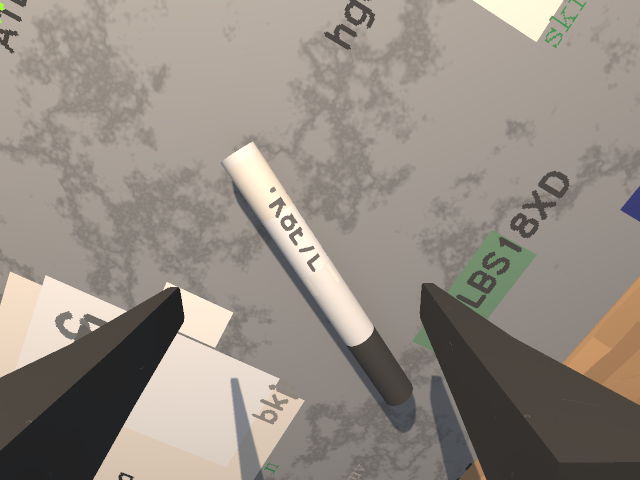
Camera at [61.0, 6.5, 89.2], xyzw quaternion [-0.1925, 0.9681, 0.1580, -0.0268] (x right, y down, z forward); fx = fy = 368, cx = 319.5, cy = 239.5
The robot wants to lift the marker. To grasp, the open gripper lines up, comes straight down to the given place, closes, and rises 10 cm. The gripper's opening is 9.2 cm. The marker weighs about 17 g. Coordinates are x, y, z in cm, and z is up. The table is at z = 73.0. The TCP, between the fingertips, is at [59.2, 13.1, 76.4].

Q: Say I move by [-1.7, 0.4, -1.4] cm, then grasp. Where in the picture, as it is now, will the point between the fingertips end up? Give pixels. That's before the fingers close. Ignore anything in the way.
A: [336, 307]

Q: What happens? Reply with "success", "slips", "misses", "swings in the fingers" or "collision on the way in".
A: misses
